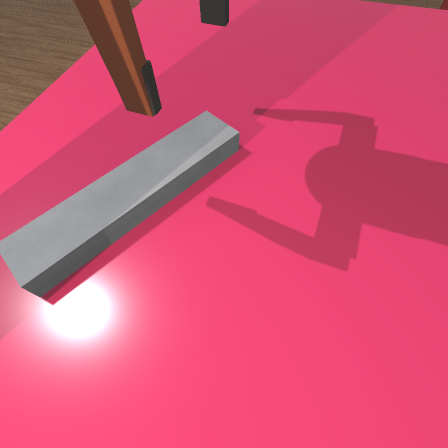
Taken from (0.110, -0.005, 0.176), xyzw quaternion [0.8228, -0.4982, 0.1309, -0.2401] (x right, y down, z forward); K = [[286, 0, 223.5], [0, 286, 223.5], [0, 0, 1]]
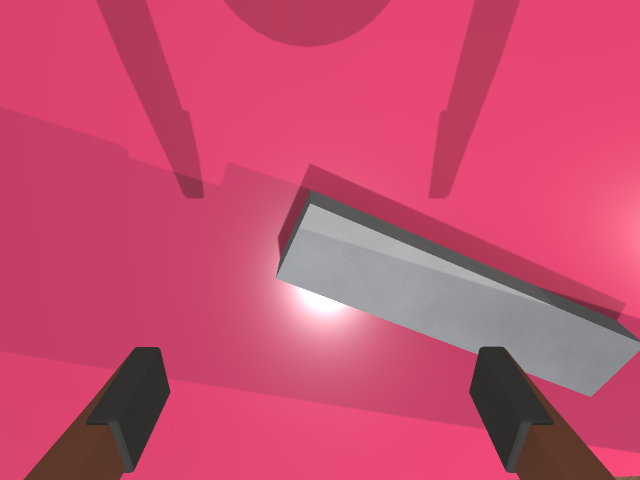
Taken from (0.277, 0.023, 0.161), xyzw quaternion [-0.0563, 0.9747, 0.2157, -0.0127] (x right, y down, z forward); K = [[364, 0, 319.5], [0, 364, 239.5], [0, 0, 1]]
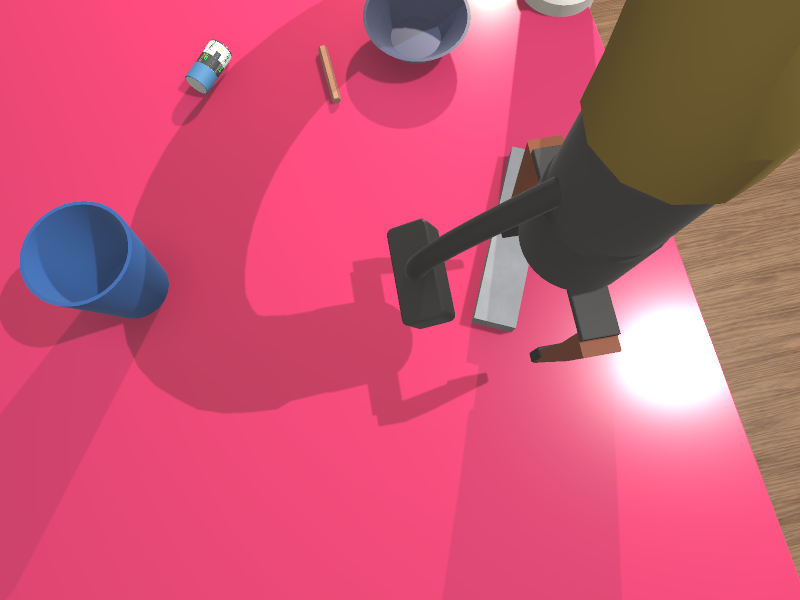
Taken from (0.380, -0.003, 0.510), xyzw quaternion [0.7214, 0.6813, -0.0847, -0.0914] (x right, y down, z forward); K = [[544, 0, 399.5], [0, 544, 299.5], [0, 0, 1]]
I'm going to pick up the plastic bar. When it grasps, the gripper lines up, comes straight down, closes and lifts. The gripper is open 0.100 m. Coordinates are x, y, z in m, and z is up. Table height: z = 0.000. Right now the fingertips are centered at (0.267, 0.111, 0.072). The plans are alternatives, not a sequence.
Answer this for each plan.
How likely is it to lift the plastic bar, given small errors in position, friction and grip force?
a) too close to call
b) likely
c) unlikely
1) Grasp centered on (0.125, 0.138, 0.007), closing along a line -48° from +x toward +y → c
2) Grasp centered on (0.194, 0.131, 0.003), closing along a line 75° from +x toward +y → b
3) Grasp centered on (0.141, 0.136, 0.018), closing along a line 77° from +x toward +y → a
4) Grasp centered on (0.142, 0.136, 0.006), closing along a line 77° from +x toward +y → b
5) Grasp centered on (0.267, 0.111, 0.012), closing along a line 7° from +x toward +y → c
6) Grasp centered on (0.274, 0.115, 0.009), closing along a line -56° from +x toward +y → c
